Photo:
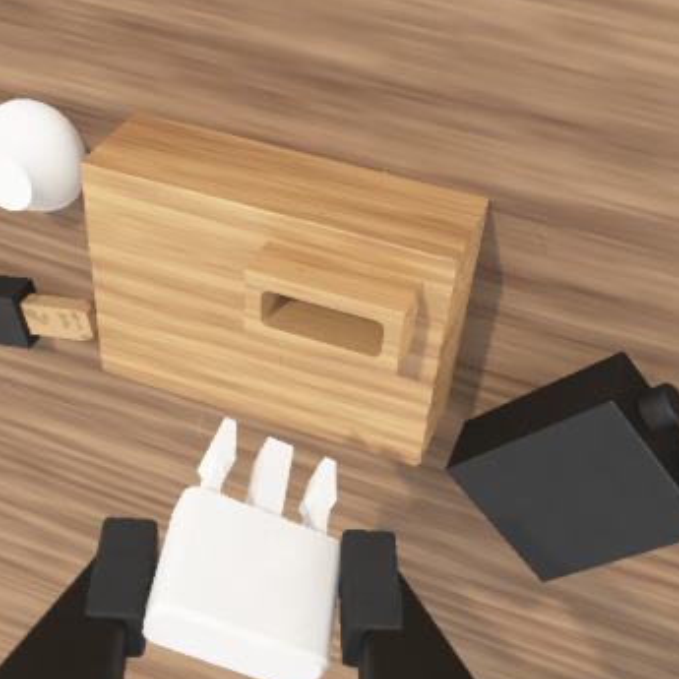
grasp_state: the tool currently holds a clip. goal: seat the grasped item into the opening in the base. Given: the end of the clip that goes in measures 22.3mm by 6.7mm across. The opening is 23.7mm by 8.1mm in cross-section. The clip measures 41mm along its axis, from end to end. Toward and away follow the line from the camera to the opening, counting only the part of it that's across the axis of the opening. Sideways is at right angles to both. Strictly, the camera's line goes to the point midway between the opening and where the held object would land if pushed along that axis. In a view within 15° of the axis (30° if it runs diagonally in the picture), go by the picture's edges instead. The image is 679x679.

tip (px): x=274, y=452
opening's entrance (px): x=320, y=324
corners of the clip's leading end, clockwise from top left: x=225, y=417, x=336, y=461, x=320, y=486, x=211, y=443
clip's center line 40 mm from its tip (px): x=234, y=648
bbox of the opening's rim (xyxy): [260, 291, 383, 356]
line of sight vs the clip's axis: 44 degrees
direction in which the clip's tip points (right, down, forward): [0.11, -0.70, 0.71]
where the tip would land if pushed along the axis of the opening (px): x=332, y=353
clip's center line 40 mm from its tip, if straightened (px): x=166, y=633
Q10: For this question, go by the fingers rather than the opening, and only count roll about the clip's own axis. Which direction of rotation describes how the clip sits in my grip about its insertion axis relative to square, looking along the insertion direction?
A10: Clockwise
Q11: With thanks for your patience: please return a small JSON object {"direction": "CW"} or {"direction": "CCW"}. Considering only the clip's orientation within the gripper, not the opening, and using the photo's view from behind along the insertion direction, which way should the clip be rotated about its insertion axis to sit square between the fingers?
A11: {"direction": "CCW"}
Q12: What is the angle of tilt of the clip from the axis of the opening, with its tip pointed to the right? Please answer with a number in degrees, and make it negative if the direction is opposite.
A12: -13
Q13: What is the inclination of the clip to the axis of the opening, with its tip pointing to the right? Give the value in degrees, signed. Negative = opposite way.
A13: -13
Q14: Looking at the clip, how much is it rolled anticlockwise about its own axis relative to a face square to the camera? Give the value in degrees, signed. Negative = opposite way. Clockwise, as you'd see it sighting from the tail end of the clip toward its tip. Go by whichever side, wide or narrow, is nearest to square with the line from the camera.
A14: -14
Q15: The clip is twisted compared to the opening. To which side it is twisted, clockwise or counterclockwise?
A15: Clockwise
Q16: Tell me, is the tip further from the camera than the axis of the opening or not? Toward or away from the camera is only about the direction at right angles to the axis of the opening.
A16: yes
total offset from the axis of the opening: 6.6 mm
